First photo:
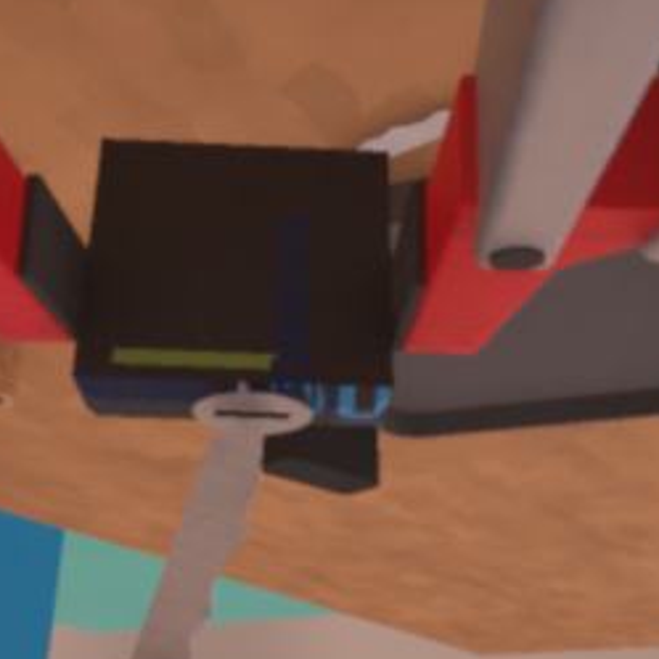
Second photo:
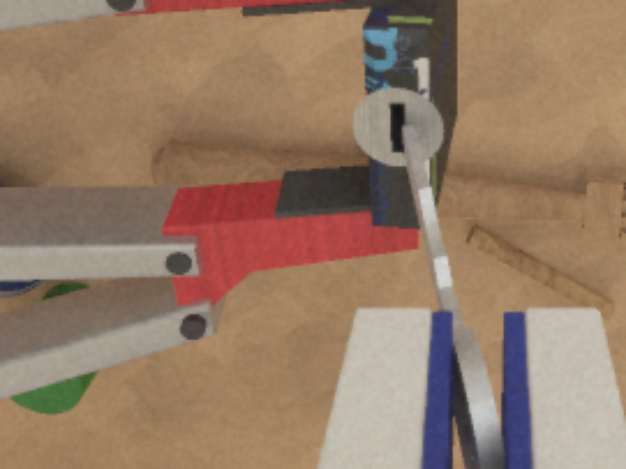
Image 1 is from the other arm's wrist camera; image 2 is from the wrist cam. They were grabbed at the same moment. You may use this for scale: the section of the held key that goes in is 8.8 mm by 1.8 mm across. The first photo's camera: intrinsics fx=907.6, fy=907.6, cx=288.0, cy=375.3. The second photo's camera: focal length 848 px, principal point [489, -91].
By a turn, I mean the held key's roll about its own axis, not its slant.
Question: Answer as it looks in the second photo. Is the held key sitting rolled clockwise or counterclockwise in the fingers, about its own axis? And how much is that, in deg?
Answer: Clockwise, 2°
